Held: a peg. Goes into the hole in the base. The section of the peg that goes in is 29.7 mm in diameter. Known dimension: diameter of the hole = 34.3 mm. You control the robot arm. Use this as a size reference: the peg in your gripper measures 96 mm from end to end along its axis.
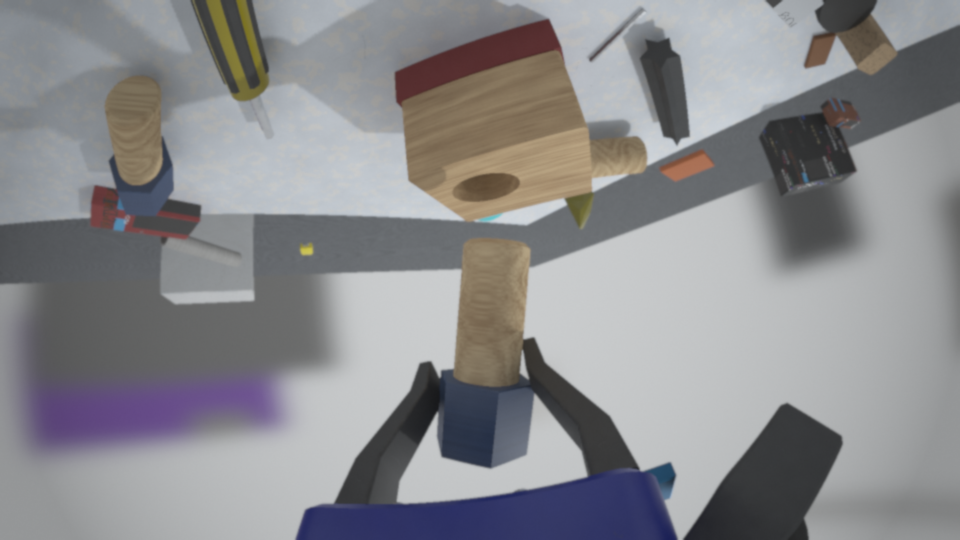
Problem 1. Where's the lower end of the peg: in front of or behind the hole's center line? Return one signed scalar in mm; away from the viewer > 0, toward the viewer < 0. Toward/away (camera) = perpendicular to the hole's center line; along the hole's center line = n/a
-10

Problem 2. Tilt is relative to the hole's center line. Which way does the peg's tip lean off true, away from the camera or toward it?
Toward

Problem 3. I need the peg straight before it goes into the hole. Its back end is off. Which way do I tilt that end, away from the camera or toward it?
Toward the camera.

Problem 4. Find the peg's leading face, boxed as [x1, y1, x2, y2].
[468, 238, 526, 246]

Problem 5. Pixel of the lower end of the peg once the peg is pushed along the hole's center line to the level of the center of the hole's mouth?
[486, 180]

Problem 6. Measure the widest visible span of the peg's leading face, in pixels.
58 px

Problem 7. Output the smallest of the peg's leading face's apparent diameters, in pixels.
8 px

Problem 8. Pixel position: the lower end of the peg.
[497, 242]

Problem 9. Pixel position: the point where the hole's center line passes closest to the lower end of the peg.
[496, 247]

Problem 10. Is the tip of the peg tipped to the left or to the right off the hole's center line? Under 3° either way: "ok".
Right

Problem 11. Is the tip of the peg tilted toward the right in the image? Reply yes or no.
yes

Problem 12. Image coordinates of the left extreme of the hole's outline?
[452, 194]

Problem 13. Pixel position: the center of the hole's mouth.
[486, 188]

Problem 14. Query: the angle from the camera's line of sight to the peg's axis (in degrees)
82°
